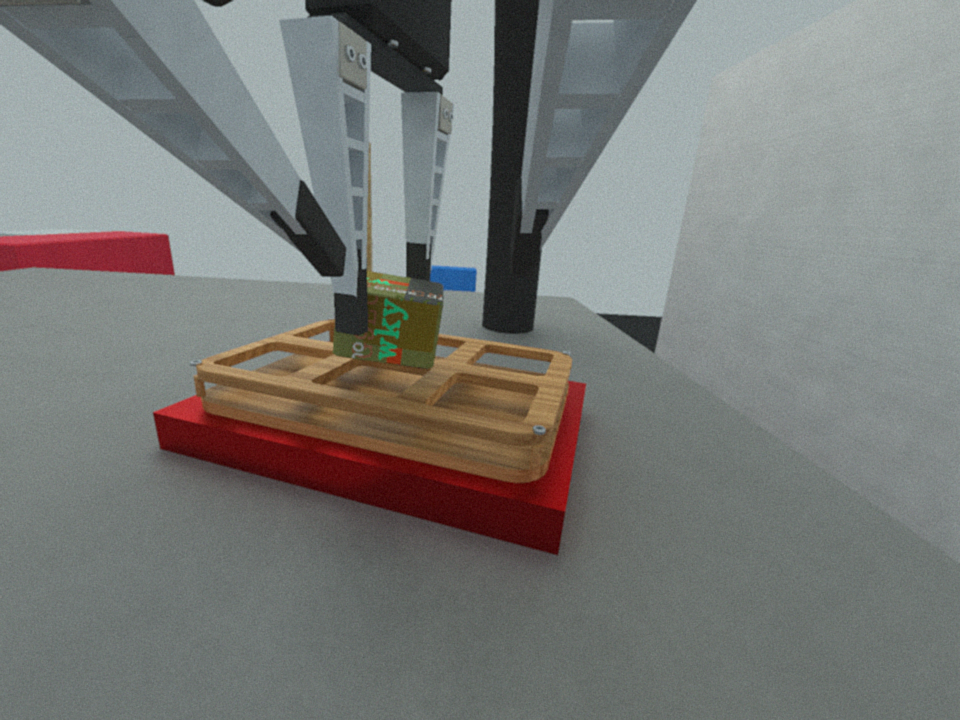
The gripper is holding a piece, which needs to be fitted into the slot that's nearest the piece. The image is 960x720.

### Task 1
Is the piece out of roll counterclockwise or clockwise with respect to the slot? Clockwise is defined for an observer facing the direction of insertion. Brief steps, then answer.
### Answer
Across its bottom, its midline runs from [343, 339] to [432, 352]
Matched to the slot, that would run from [349, 334] to [429, 358]
So it's rolled about 22° counterclockwise
Answer: counterclockwise
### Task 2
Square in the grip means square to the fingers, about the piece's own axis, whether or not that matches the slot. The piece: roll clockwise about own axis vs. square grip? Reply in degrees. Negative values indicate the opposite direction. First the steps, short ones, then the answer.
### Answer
Across its bottom, its midline runs from [343, 339] to [432, 352]
Square in the fingers, that would run from [350, 334] to [428, 358]
So it's rolled about 24° counterclockwise
Answer: -24
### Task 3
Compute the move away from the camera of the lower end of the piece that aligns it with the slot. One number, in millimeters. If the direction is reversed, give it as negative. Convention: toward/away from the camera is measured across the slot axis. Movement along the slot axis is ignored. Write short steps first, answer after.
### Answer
Bottom at [388, 346], slot at [374, 374]
Gap along the axis ≈ 19.6 mm
Pushed straight in, it lands at [388, 377]
Its miss has a component of 3.2 px towards the camera
Scale that way ≈ 0.6 px/mm
Offset = 3.2 / 0.6 = 5.3 mm
Answer: 5.3
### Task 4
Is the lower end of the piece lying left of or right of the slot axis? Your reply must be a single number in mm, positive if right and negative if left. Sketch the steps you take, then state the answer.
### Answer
Bottom at [388, 346], slot at [374, 374]
Gap along the axis ≈ 19.6 mm
Pushed straight in, it lands at [388, 377]
Its miss has a component of 13.9 px right
Scale that way ≈ 1.7 px/mm
Offset = 13.9 / 1.7 = 8.2 mm
Answer: 8.2
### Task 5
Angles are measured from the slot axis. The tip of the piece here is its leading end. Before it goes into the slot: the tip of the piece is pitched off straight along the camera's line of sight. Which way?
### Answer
Away from the lens
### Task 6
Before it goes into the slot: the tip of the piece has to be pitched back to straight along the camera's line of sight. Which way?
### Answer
Toward the lens
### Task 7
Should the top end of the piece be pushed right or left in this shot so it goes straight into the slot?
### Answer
Left.
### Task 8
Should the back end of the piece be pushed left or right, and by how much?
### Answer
Left, 6°
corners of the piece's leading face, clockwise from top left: [352, 325], [433, 338], [432, 369], [332, 355]
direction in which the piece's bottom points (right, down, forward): [-0.18, 0.92, 0.35]
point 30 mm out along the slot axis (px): [374, 326]
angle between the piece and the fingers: 7°
